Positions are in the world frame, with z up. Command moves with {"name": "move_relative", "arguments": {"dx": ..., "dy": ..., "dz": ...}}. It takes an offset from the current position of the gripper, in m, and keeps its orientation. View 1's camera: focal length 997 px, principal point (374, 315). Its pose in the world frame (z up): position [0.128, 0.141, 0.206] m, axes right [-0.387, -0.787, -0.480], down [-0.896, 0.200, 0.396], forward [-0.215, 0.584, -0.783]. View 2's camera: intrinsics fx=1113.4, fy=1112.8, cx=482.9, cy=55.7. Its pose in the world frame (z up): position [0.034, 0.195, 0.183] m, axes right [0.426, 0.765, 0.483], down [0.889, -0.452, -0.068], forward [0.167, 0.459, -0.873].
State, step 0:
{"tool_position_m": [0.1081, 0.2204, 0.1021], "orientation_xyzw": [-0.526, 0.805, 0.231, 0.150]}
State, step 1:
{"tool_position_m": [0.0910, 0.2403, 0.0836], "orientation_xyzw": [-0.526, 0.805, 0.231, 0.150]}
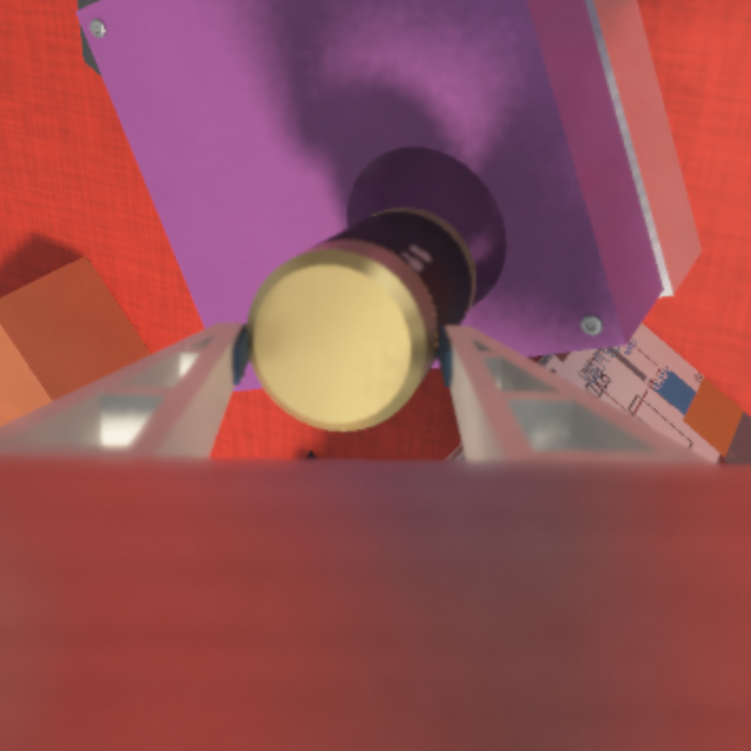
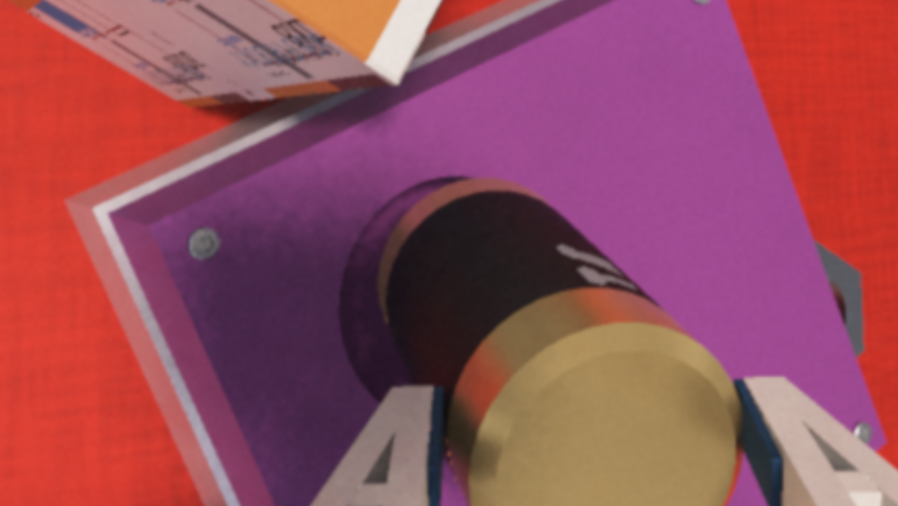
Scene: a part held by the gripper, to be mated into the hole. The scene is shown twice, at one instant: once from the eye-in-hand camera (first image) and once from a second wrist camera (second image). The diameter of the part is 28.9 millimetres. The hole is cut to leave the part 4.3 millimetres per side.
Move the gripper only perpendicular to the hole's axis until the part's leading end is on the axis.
{"name": "move_relative", "arguments": {"dx": 0.0057, "dy": -0.0009, "dz": 0.0000}}
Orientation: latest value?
[-0.526, 0.805, 0.231, 0.150]
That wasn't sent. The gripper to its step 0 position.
{"name": "move_relative", "arguments": {"dx": 0.0171, "dy": -0.0199, "dz": 0.0185}}
